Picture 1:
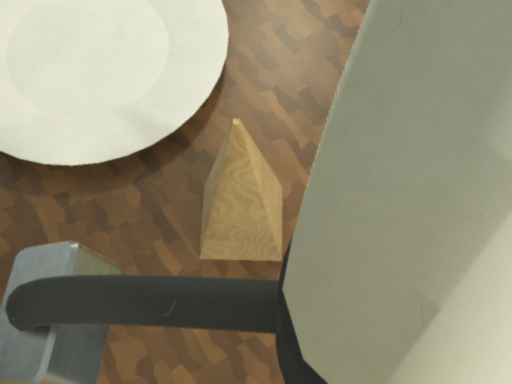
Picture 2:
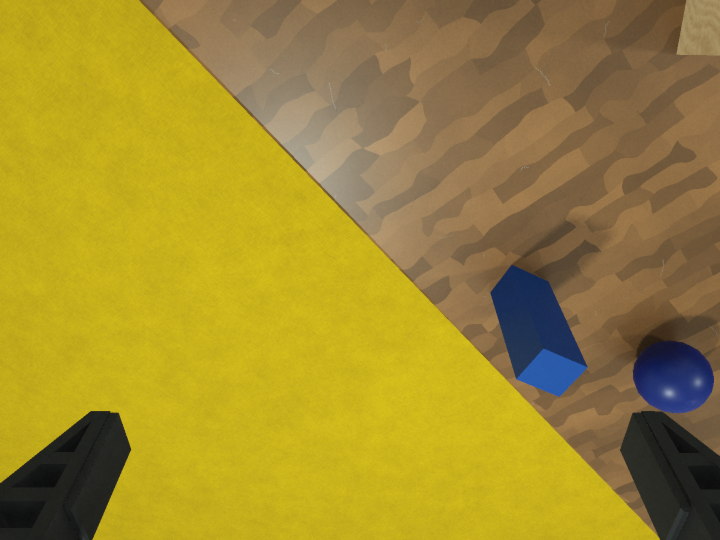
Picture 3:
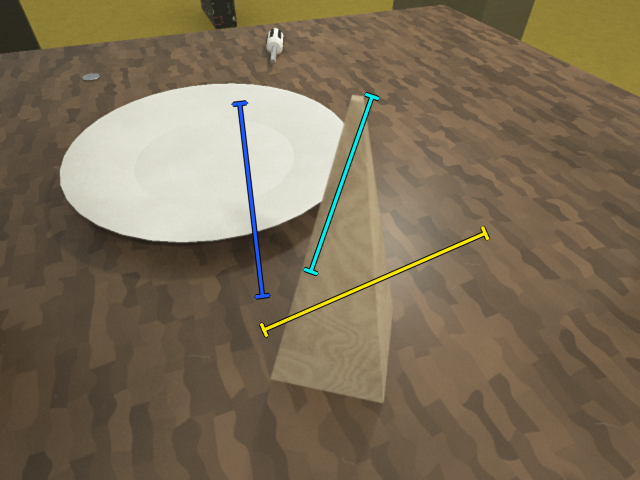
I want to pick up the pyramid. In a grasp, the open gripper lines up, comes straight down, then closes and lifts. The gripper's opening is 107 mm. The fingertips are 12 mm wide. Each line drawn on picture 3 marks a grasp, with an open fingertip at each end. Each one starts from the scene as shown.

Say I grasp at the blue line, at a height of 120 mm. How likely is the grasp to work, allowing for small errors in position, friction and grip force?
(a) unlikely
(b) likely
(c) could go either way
a

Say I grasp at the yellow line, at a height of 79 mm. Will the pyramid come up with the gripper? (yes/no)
no
